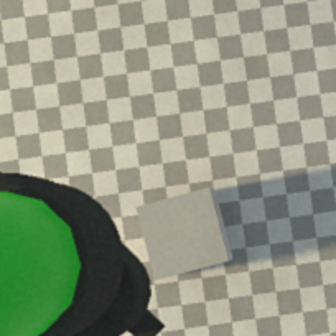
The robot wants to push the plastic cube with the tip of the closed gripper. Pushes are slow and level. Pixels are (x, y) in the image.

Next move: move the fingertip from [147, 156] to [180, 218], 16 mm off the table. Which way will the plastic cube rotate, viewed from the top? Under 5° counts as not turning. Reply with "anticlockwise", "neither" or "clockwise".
neither
